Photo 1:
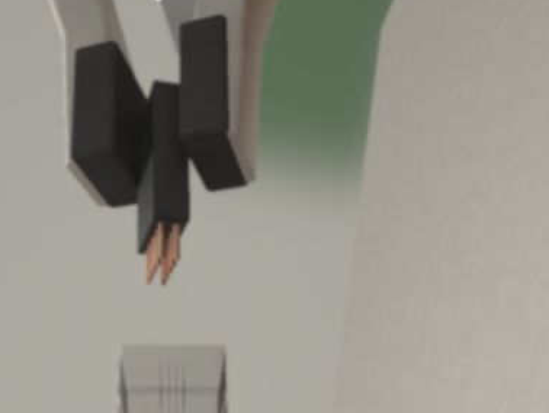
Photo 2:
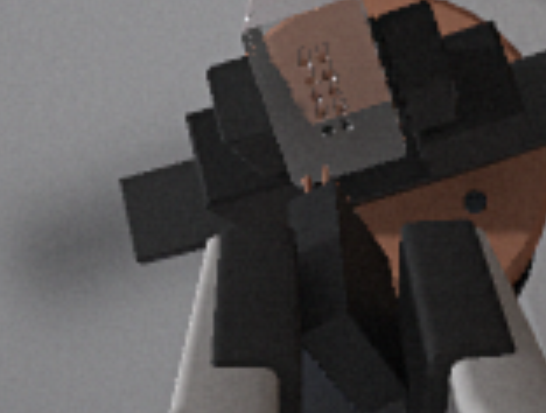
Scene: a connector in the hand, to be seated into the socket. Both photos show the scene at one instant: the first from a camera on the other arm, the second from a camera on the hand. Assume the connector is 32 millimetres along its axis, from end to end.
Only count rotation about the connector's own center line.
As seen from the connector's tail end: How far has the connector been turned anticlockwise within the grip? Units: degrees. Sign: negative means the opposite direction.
+30.6
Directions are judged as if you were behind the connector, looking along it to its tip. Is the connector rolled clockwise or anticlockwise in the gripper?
Anticlockwise
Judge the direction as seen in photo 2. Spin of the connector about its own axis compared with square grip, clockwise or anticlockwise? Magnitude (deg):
Anticlockwise, 30.6°
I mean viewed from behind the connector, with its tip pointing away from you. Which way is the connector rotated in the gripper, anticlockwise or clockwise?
Anticlockwise
